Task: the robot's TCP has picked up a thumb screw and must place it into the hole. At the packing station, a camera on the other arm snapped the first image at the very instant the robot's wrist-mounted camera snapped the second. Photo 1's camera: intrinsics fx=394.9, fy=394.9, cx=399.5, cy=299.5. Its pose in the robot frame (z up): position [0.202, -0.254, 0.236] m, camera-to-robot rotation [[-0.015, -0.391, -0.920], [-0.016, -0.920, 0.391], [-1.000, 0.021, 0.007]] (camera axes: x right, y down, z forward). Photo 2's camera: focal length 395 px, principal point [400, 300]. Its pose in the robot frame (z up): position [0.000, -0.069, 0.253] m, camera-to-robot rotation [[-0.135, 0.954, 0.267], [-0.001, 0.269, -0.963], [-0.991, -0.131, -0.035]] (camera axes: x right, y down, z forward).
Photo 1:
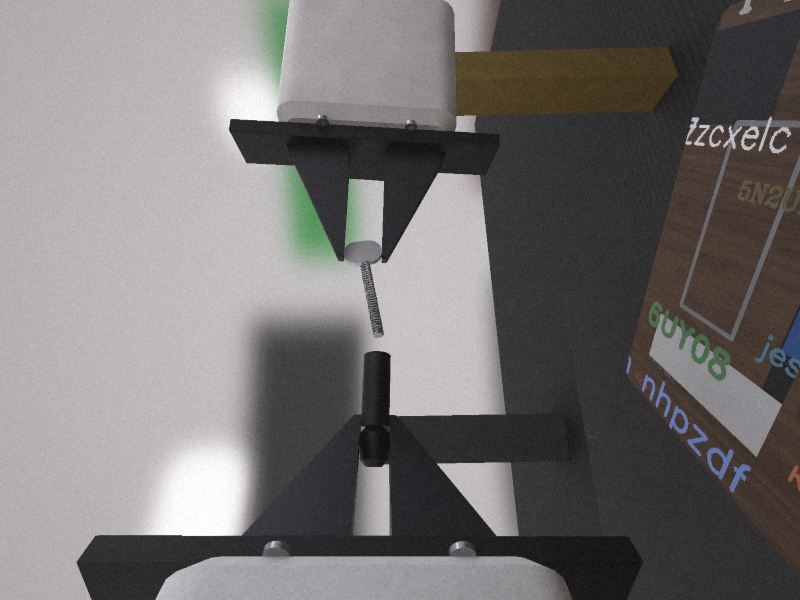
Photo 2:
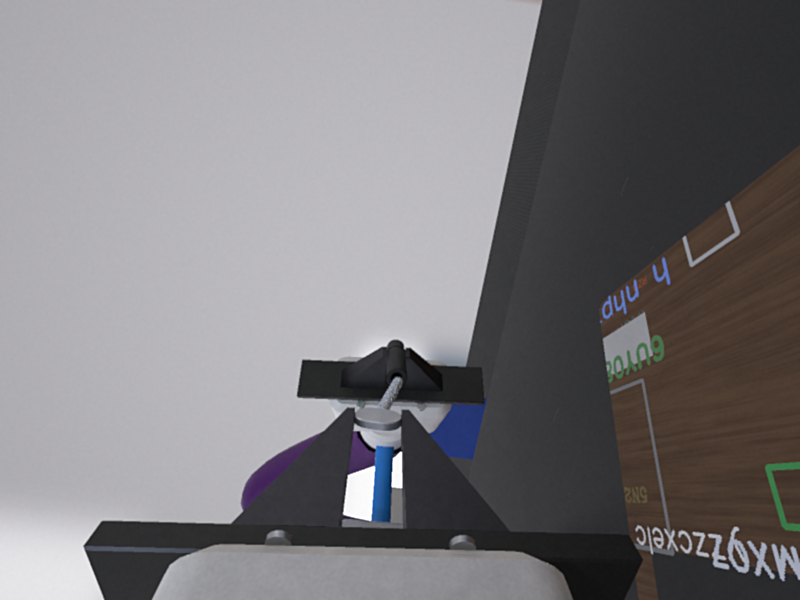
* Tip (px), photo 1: [378, 335]
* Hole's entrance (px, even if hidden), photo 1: [377, 354]
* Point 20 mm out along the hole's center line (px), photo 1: [379, 298]
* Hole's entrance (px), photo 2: [396, 377]
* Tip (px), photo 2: [398, 381]
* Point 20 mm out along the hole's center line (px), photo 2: [397, 402]
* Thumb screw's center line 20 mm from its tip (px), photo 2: [388, 399]
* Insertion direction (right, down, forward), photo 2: [-0.03, -0.27, 0.96]
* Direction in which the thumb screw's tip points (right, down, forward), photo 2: [0.17, -0.11, 0.98]
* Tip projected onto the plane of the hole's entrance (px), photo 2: [397, 373]
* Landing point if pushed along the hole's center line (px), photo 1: [378, 355]
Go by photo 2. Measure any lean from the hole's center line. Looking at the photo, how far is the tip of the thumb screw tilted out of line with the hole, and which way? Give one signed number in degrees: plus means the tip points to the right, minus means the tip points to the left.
11°
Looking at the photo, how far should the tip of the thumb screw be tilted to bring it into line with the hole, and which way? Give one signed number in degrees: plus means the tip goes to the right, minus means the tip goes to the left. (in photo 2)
-11°
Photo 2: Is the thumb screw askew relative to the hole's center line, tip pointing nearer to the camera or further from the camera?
Further
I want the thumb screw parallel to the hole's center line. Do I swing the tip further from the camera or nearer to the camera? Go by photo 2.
Nearer
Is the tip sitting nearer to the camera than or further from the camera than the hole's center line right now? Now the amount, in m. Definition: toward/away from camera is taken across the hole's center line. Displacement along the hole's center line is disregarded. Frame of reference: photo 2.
0.002 m nearer
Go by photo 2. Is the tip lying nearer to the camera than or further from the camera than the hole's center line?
Nearer
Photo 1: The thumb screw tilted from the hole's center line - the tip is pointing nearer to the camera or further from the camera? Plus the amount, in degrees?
8° nearer
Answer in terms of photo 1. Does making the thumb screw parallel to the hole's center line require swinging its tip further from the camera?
Yes
